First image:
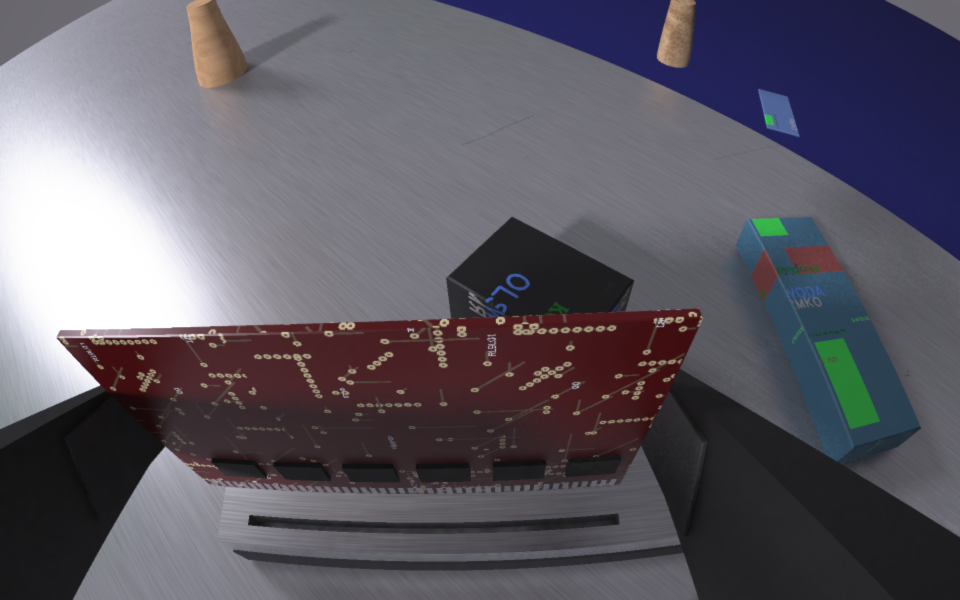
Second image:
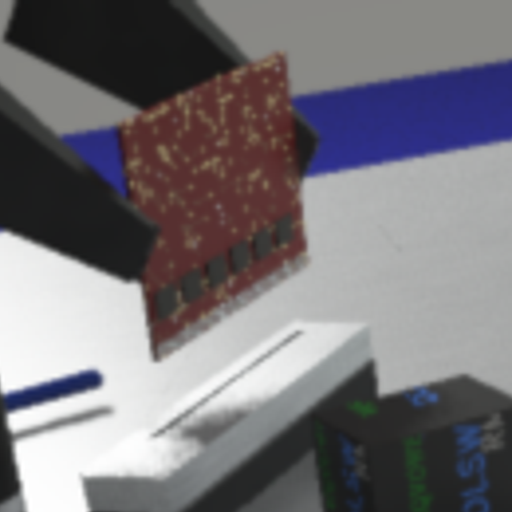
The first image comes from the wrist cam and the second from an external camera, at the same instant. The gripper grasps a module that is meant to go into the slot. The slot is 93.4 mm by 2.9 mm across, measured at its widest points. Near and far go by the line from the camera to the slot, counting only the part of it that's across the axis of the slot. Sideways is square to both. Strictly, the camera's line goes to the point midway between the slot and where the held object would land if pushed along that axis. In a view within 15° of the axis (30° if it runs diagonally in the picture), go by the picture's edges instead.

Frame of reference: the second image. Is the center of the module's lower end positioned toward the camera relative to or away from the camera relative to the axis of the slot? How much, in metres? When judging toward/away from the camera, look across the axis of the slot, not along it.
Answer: away, 0.001 m

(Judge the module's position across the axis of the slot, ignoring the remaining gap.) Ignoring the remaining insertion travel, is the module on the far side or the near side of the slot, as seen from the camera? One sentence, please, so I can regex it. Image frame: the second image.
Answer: It is on the far side.

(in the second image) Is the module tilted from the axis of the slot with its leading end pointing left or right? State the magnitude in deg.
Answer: left, 1 degree

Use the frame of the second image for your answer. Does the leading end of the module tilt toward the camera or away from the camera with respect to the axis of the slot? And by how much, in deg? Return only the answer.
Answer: 0 degrees

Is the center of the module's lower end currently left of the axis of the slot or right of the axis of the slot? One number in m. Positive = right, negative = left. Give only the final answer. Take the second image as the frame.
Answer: 0.005

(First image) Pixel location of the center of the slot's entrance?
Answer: [426, 528]

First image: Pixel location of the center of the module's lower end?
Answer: [403, 490]

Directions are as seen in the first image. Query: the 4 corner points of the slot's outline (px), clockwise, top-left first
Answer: [253, 515], [614, 513], [615, 524], [251, 525]

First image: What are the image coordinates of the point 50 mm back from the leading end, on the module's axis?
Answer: [344, 364]

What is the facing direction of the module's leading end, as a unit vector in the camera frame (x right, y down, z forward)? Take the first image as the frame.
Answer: [0.04, 0.64, 0.77]

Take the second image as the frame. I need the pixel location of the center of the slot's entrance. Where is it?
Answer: [230, 381]

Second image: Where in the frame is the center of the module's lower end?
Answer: [235, 311]

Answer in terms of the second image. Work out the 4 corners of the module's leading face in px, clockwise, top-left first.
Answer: [156, 360], [300, 267], [305, 267], [162, 360]

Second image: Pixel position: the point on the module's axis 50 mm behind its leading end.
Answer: [210, 119]

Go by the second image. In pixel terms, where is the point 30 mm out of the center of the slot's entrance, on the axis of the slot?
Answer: [212, 273]

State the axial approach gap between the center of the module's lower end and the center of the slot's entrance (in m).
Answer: 0.019 m

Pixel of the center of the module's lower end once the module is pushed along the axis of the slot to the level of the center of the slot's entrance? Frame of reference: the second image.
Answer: [246, 378]

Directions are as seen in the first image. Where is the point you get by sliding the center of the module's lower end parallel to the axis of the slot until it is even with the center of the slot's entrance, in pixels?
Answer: [415, 514]

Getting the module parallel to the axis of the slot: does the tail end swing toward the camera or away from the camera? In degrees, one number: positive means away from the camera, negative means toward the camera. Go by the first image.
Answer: -1
